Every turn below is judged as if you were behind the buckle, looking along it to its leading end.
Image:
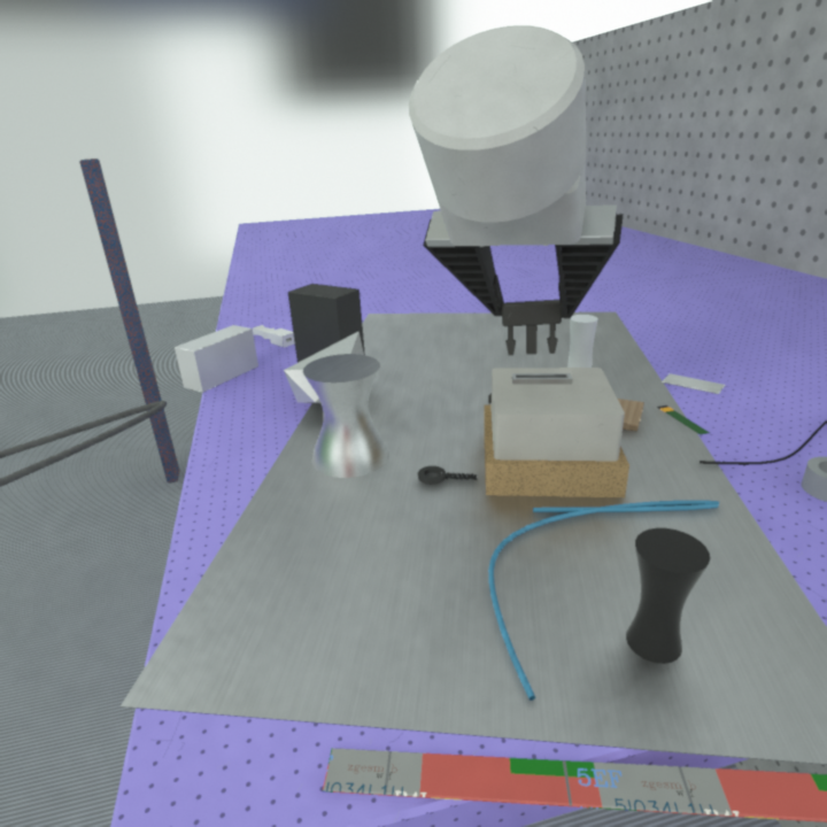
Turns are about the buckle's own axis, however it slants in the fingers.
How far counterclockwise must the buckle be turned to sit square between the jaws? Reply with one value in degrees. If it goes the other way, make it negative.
-16
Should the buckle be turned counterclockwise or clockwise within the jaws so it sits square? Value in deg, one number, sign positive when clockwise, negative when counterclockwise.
16
